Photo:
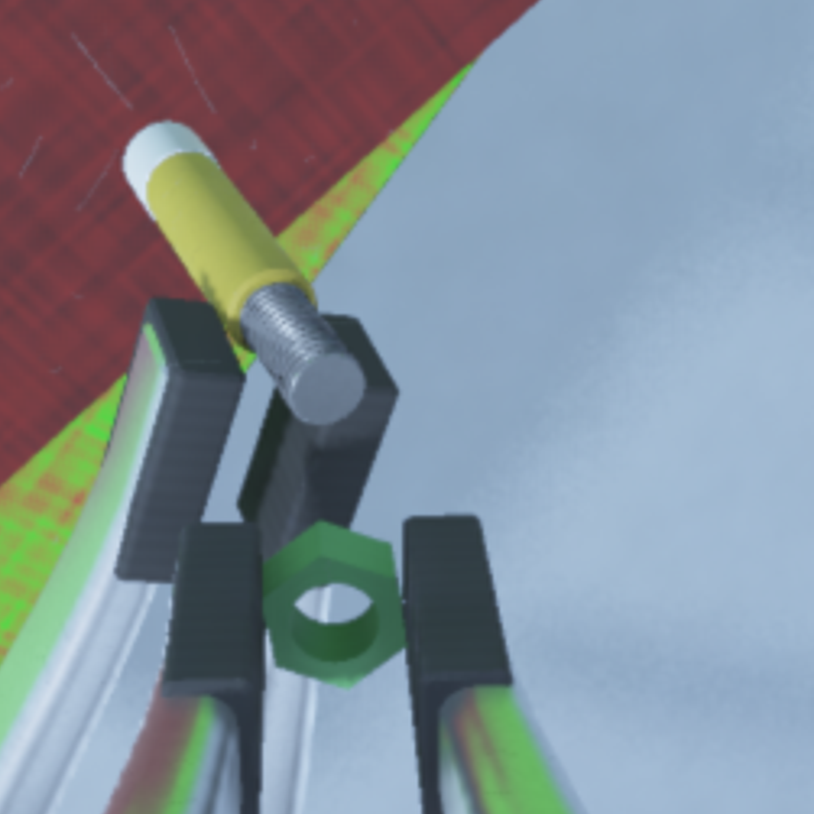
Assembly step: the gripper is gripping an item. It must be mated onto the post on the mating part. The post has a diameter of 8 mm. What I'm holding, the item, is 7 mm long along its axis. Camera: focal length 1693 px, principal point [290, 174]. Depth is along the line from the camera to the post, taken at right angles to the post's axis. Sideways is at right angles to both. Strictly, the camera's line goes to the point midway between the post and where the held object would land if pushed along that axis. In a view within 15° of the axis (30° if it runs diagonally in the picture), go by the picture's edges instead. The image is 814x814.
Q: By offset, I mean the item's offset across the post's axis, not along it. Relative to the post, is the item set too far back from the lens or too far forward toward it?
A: Too far back from the lens, 16.5 mm.
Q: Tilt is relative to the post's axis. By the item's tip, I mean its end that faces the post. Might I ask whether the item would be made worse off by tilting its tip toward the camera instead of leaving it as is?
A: No
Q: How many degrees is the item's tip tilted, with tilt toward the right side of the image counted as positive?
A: 14°
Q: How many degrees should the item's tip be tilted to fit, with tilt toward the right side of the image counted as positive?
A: -14°
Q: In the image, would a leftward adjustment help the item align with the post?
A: No
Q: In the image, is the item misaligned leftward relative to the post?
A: Yes
